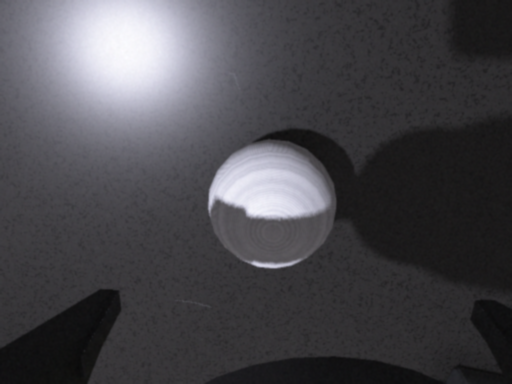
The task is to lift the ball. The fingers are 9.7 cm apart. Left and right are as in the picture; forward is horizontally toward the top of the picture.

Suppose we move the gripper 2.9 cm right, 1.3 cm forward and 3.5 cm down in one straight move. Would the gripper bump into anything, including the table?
No

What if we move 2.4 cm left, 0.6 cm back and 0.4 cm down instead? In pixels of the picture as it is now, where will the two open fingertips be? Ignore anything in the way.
[46, 306] and [378, 316]

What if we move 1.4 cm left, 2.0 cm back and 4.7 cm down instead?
[130, 269] and [371, 275]

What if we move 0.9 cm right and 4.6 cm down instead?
[184, 225] and [438, 232]

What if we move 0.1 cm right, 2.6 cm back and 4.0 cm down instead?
[165, 292] and [414, 299]

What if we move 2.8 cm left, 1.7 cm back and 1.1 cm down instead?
[52, 321] and [356, 330]
